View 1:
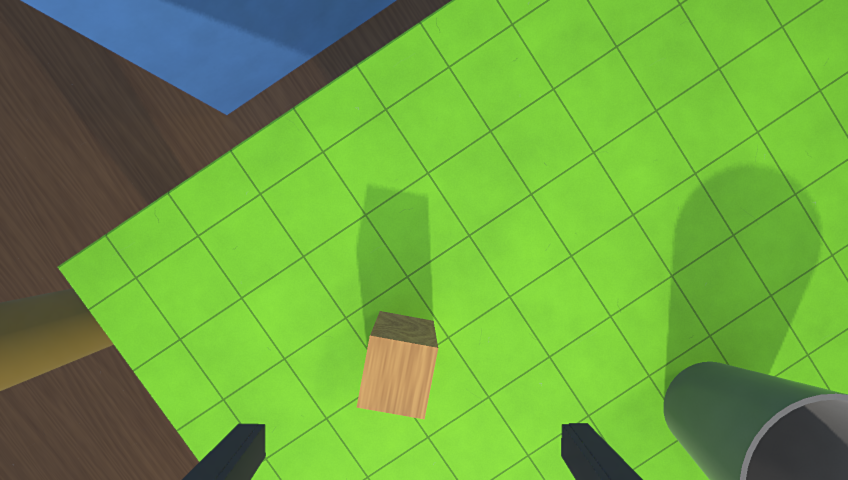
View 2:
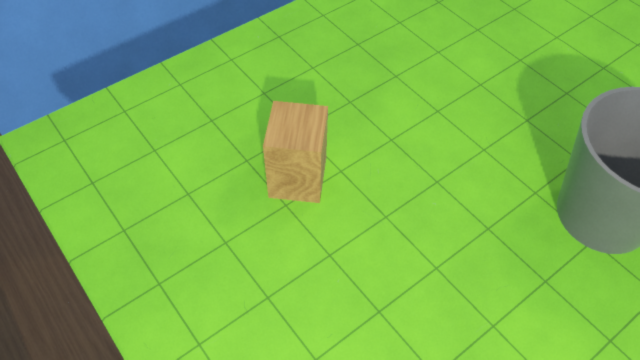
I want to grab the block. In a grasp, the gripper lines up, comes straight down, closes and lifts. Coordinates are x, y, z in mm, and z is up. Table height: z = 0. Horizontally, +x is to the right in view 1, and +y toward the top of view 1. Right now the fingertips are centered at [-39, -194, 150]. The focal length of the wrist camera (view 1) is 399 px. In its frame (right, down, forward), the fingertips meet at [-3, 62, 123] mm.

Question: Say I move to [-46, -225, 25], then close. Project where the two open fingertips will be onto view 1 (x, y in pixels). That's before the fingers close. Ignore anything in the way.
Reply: [331, 377] and [477, 377]

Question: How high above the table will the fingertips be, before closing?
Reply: 25 mm

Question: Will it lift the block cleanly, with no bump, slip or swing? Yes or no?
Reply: Yes

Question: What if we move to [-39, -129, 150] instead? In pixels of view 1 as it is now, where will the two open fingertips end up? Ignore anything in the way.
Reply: [262, 228] and [564, 230]

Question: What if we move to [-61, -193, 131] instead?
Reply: [224, 407] and [481, 407]
